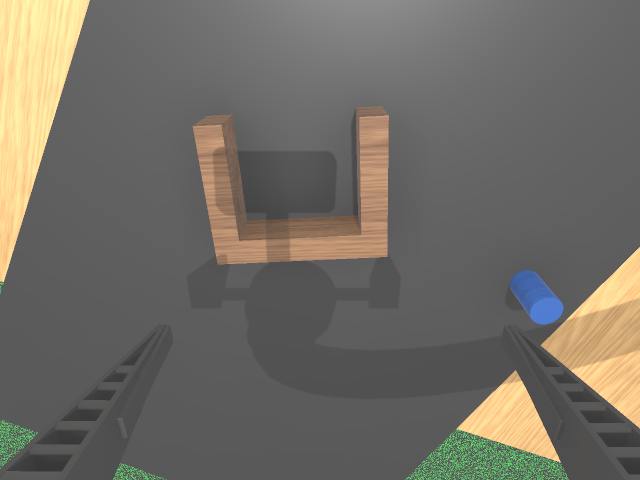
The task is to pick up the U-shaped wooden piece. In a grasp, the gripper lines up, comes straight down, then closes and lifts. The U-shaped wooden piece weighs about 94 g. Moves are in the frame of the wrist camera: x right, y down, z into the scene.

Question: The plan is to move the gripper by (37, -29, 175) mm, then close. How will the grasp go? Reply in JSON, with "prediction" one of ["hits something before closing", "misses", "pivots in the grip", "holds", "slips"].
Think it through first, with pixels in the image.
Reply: Open fingertips: (306, 240) and (451, 240)
Their height above the table: 16 mm
Way in: a finger hits the U-shaped wooden piece at (304, 255).
Answer: {"prediction": "hits something before closing"}
